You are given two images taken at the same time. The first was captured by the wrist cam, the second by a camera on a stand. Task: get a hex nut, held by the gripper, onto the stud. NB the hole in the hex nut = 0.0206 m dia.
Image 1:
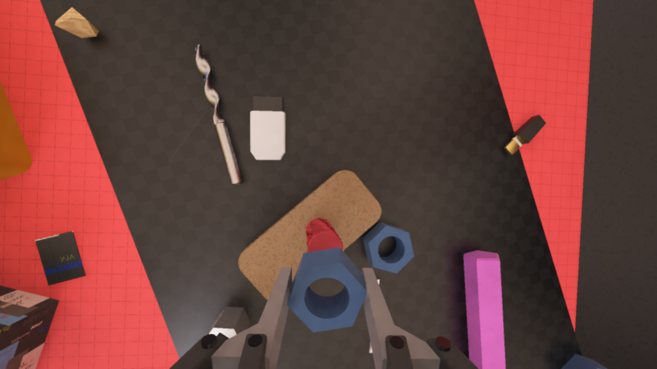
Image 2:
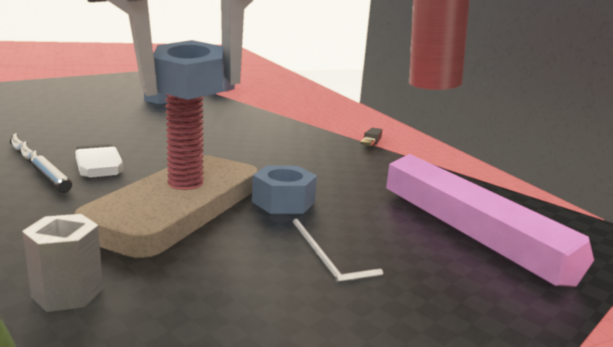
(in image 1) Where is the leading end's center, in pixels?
(326, 278)

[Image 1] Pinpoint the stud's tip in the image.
(325, 249)

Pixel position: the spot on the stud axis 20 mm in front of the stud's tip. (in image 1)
(329, 260)

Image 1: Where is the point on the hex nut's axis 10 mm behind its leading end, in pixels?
(326, 289)

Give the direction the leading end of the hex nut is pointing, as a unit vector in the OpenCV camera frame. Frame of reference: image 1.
[-0.01, -0.17, 0.98]

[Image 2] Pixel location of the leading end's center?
(191, 84)

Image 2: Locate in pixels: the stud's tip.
(184, 92)

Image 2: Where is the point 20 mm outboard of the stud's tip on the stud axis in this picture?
(184, 52)

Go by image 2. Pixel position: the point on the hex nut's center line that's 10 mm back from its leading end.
(189, 65)

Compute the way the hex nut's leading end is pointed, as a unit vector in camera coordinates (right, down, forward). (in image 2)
[-0.05, 0.85, 0.52]

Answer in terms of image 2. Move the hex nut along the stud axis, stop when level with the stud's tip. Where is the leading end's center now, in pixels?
(191, 97)

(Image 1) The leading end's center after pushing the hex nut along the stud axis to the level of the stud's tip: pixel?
(325, 273)

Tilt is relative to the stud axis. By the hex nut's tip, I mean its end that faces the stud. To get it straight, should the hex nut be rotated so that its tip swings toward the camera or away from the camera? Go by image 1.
Away from the camera

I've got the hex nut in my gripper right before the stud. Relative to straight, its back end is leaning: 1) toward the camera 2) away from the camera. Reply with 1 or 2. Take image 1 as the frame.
2

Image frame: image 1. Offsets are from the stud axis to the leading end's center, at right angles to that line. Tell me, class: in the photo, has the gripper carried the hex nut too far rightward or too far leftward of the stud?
It has carried it too far leftward.

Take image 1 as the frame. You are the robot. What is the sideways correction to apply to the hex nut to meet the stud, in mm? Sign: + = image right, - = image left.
+4 mm

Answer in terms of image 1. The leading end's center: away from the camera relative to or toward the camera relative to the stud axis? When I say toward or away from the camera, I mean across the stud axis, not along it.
away

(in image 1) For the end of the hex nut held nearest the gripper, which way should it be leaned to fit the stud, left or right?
right

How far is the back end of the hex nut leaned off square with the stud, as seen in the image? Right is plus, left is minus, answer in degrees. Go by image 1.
-8°

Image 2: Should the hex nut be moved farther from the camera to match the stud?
Yes

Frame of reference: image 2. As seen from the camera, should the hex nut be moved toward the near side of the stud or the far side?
far
